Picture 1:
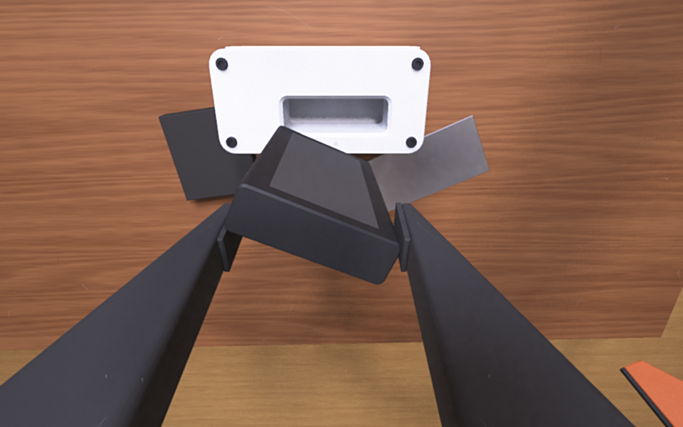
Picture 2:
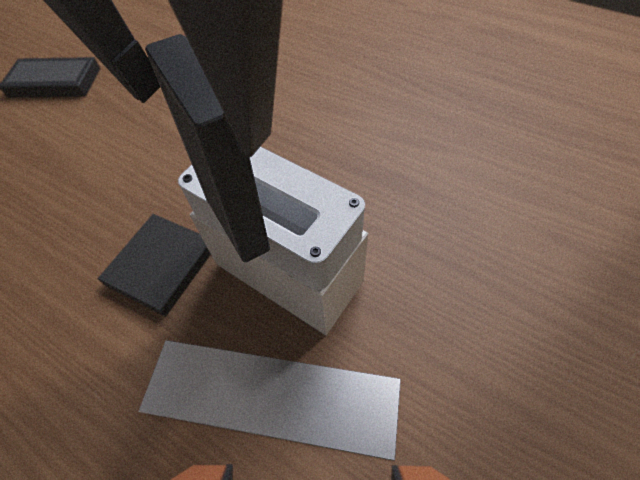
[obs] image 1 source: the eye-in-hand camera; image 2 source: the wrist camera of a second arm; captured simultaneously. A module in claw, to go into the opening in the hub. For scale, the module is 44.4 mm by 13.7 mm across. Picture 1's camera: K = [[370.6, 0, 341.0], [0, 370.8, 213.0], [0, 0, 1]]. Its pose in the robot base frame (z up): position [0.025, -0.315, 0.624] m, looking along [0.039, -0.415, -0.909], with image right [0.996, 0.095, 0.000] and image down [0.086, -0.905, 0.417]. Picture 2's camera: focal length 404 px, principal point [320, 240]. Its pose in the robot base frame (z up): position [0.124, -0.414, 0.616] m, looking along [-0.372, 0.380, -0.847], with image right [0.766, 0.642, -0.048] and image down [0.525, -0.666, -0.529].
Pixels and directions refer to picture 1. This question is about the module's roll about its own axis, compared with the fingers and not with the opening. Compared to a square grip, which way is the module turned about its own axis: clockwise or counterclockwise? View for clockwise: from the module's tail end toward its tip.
clockwise
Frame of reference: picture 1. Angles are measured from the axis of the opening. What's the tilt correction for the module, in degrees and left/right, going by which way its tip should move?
2° right
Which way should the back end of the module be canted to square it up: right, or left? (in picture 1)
It should be canted left.
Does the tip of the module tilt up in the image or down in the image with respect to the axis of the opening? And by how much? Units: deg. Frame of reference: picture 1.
down, 1 degree
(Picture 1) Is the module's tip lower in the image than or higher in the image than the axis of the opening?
lower
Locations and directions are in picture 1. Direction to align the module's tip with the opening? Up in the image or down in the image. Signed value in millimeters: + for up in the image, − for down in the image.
18
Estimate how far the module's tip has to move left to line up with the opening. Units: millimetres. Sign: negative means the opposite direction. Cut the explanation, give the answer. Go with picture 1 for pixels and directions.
-7
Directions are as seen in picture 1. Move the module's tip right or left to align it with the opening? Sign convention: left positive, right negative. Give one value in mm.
-7
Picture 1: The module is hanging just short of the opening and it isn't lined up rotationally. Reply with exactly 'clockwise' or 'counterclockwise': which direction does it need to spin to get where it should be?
counterclockwise
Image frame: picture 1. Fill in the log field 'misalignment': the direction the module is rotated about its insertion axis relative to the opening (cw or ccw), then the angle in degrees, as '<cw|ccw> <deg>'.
cw 24
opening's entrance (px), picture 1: [335, 116]
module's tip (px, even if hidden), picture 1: [320, 157]
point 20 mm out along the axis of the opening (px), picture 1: [334, 126]
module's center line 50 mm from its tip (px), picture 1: [317, 198]
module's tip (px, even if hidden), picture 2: [236, 222]
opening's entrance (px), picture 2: [271, 203]
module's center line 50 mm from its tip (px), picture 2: [210, 143]
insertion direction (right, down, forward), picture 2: [0.05, 0.53, 0.85]
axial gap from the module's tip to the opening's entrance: 1 mm
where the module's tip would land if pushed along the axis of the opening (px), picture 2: [236, 223]
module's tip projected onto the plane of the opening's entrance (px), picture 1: [320, 157]
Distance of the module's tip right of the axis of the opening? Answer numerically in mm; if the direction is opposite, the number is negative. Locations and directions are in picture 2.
-18
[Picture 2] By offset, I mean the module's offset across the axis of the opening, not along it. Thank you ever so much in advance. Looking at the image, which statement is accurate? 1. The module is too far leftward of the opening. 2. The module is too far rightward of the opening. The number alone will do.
1
